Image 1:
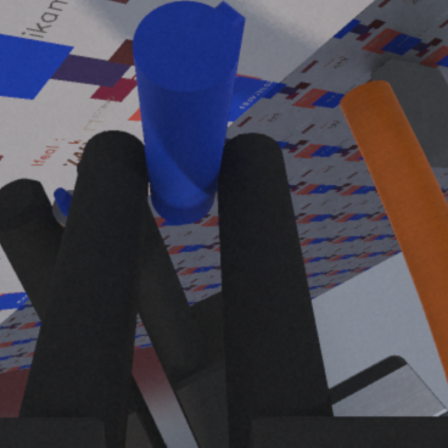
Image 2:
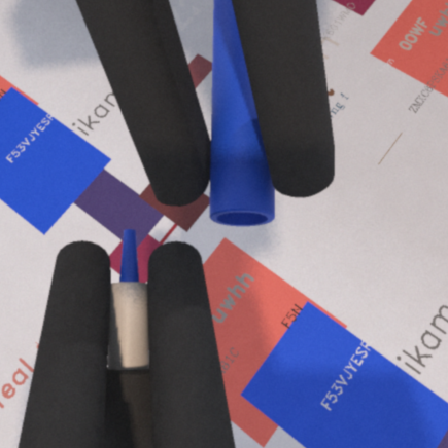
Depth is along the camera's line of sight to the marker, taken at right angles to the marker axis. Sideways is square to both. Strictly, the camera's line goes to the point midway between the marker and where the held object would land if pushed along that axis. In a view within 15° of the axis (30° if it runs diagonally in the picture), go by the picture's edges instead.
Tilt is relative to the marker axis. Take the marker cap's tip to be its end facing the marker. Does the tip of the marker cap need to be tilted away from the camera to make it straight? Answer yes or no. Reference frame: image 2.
yes
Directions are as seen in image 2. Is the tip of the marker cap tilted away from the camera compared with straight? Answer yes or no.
no
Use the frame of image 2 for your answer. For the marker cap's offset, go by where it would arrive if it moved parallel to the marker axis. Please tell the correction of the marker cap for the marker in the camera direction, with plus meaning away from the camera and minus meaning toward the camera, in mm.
+7.3 mm
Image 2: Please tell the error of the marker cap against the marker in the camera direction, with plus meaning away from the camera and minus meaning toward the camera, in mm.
-7.3 mm
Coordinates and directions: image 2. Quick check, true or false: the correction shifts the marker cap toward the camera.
False
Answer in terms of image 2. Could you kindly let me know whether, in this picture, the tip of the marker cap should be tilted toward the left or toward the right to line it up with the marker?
The tip should be tilted toward the right.
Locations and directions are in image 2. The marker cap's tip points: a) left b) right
a
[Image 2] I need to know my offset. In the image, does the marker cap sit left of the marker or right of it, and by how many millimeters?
Right of it, 21.2 mm
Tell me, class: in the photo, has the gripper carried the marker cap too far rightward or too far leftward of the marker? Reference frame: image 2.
It has carried it too far rightward.
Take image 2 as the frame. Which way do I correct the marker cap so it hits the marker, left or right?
left
